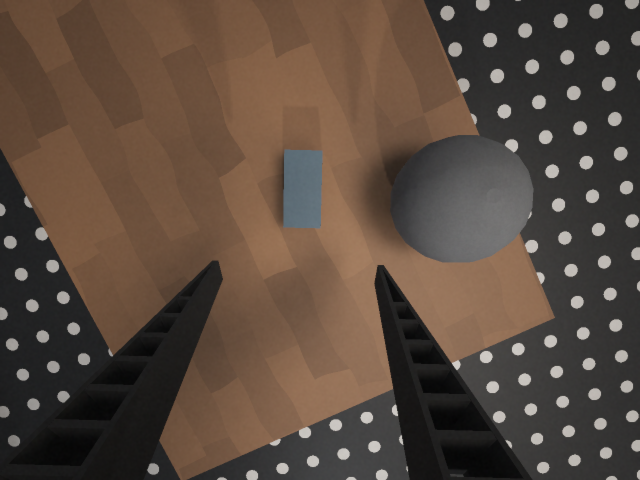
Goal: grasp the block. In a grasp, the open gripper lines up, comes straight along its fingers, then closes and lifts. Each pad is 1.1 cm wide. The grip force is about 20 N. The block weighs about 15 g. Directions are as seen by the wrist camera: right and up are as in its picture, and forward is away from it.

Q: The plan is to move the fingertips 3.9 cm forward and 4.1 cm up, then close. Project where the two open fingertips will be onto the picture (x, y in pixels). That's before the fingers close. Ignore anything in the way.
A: (245, 195) and (363, 198)

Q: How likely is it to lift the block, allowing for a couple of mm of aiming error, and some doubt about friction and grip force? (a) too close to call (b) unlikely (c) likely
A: c

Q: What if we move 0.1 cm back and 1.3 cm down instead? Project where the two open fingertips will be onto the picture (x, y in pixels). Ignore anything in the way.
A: (220, 299) and (376, 303)

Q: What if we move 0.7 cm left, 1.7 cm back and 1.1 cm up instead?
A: (187, 246) and (367, 251)
